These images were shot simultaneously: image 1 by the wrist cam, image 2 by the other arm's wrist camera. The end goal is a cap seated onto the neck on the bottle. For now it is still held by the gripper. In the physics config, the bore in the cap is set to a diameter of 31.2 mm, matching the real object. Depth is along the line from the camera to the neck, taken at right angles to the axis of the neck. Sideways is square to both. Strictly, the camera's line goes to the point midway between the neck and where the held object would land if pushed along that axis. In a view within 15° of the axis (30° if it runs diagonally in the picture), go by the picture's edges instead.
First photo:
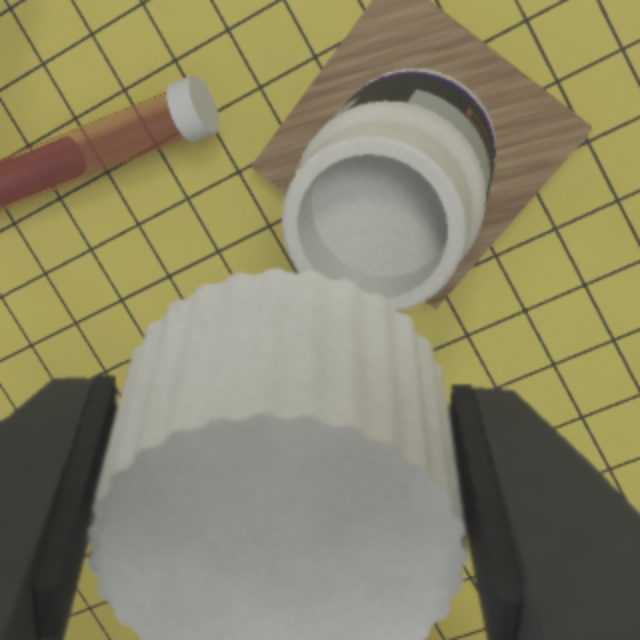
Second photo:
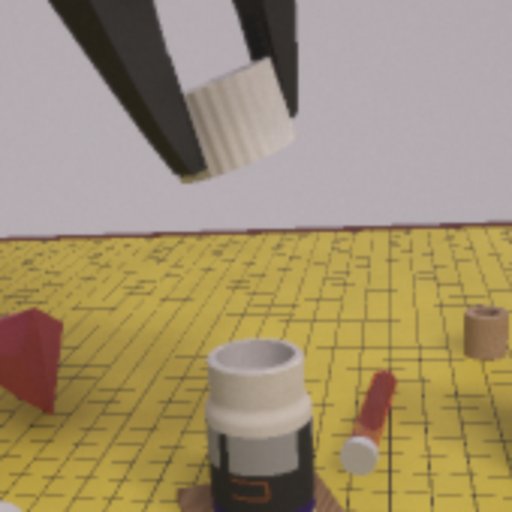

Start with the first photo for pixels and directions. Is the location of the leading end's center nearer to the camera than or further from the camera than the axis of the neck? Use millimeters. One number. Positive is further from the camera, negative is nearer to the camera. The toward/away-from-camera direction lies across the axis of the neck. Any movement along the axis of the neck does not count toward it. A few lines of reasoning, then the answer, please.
The first photo: leading end at (285, 403), neck at (371, 228)
The second photo: leading end at (237, 159), neck at (254, 354)
Let g be the gap along the axis, d the offset away from the first photo's camera, and s the offset to the right in the first photo
s ≈ 0.8 mm
In the first photo it looks 21.9 mm out along the axis: 0.33 g + 0.94 d - 0.01 s = 21.9
In the second photo it looks 56.8 mm out along the axis: 0.93 g + 0.33 d - 0.15 s = 56.8
Solving: g = 60.5 mm, d = 2.1 mm
Answer: 2.1
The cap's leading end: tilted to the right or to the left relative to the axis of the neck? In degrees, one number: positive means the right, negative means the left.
-15
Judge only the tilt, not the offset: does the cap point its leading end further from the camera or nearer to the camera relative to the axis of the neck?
nearer
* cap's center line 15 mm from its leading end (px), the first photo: (279, 499)
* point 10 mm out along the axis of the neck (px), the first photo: (361, 247)
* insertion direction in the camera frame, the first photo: [0.22, -0.30, 0.93]
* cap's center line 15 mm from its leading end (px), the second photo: (219, 110)
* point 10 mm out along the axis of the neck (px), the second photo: (253, 324)
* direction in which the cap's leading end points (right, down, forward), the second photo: [0.37, 0.88, 0.29]
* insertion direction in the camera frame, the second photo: [0.08, 0.94, 0.33]
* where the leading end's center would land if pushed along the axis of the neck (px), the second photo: (249, 353)
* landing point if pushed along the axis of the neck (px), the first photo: (370, 240)
